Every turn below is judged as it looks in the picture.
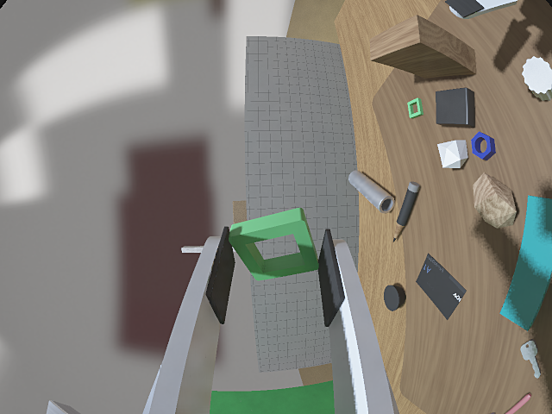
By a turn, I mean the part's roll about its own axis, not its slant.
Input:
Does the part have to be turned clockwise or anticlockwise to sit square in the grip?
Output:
clockwise
